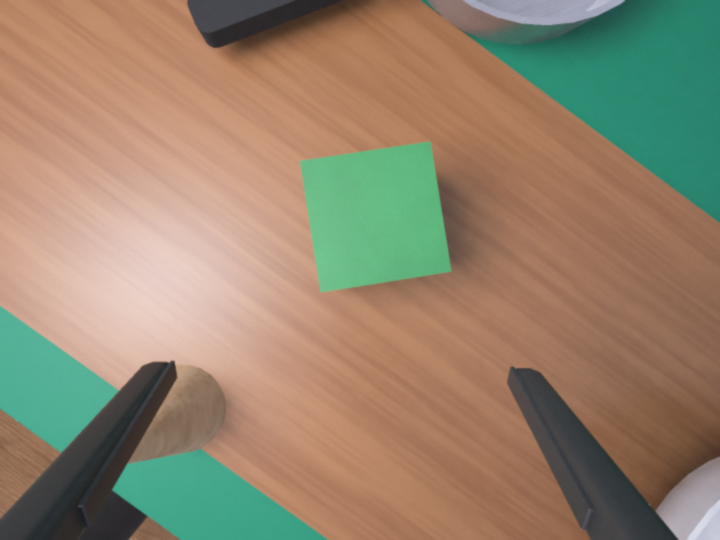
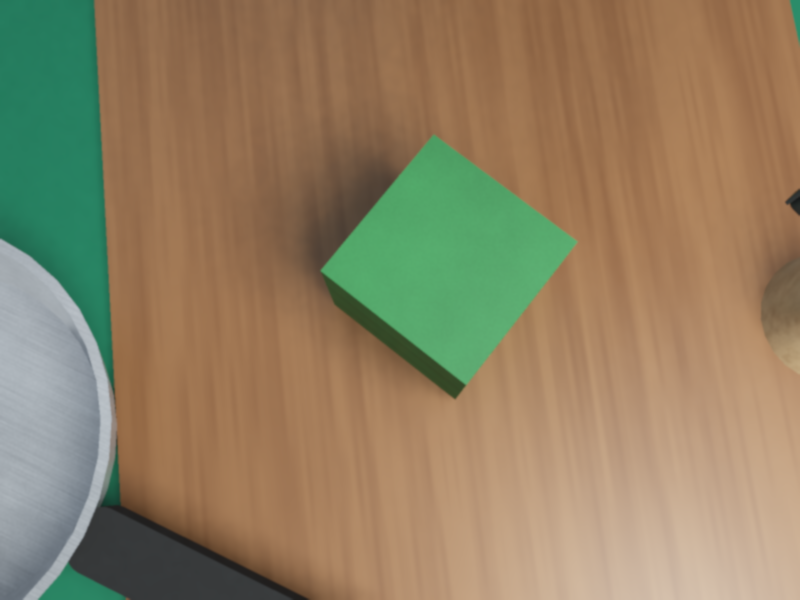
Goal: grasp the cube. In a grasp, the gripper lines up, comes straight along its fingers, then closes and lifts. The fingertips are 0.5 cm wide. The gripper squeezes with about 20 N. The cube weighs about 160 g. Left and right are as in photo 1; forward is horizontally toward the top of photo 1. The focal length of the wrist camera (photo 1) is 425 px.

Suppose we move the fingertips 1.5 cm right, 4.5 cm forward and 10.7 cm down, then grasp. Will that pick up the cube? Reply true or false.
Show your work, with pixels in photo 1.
Open fingertips: [296, 227] and [455, 231]
Their height above the table: 2.9 cm
Way in: clear.
The fingers overlap it by 3.1 cm from their tips.
Width at the pads: 6.0 cm
Once gripped, the pads press on it about 10° from head-on.
Weight: about 160 g
Center of mass: [371, 224]
The pads can hold that.
Answer: true

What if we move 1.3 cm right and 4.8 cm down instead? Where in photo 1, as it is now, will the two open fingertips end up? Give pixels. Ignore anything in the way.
[269, 338] and [492, 342]

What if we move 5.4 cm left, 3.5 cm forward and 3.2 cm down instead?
[41, 231] and [296, 238]

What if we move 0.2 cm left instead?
[166, 368] and [498, 374]

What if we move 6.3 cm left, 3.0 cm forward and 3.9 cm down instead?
[25, 248] and [270, 254]

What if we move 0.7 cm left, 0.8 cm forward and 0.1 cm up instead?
[145, 333] and [481, 340]

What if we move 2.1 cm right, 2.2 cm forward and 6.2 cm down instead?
[298, 275] and [500, 280]
